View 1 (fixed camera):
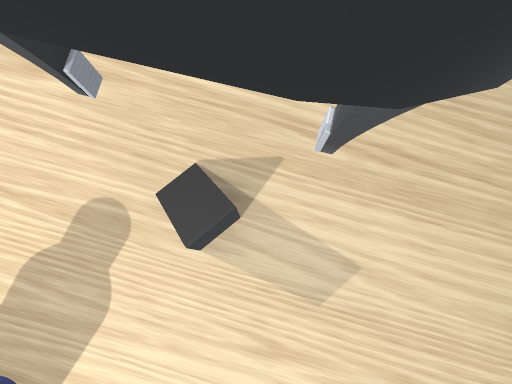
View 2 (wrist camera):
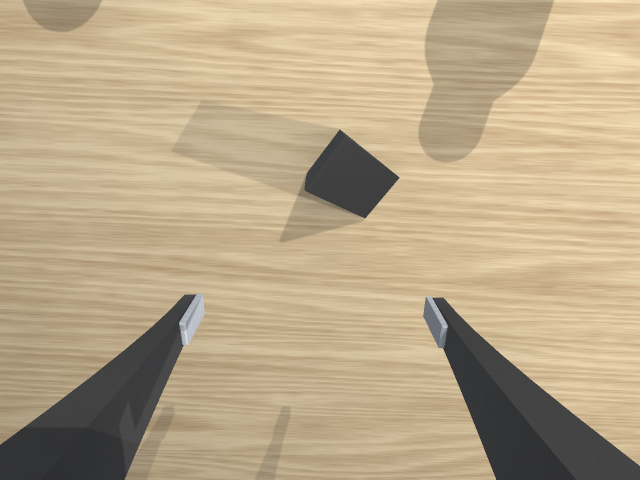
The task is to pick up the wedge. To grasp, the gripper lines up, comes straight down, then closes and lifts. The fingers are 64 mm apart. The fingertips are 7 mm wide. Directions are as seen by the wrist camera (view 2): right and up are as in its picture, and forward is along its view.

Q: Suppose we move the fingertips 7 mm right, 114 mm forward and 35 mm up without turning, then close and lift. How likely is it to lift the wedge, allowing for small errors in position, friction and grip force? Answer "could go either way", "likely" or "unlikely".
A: unlikely

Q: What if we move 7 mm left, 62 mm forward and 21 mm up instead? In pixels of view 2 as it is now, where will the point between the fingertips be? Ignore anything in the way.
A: (300, 234)

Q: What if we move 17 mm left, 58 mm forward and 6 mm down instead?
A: (277, 295)

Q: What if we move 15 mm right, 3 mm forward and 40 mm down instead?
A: (363, 436)

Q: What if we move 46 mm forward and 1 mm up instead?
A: (316, 281)

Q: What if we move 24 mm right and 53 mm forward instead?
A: (370, 283)

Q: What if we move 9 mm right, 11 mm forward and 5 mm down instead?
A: (342, 314)

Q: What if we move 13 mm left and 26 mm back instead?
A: (255, 325)
